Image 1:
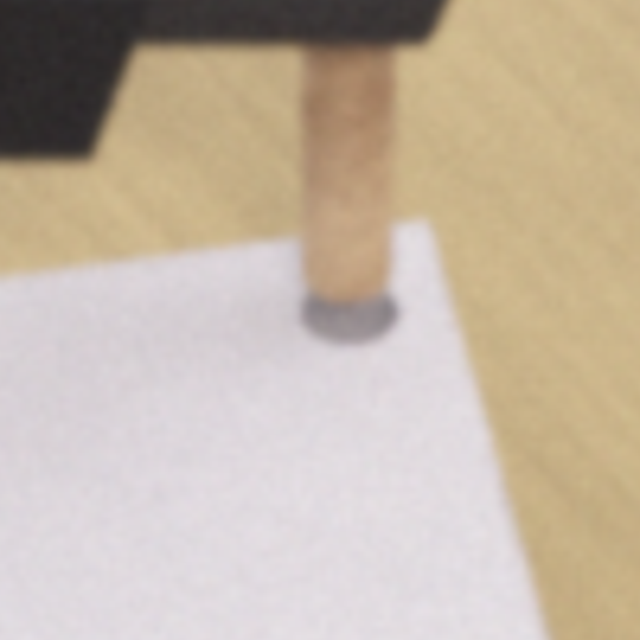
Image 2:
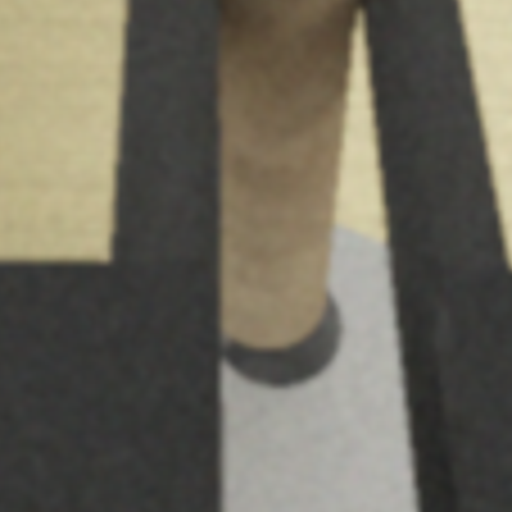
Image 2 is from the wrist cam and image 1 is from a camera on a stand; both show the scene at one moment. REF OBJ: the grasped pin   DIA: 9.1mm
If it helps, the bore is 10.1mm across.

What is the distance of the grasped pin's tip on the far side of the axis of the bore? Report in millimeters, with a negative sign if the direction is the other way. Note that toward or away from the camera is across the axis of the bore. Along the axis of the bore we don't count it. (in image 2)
0.3
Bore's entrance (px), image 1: (349, 312)
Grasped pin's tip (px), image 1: (347, 275)
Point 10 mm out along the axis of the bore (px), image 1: (349, 236)
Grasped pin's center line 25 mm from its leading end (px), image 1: (348, 78)
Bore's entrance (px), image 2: (277, 325)
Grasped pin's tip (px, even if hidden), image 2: (266, 294)
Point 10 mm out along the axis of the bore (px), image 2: (283, 259)
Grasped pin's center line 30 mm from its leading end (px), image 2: (283, 69)
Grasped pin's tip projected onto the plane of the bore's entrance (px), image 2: (264, 321)
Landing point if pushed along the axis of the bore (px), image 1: (347, 305)
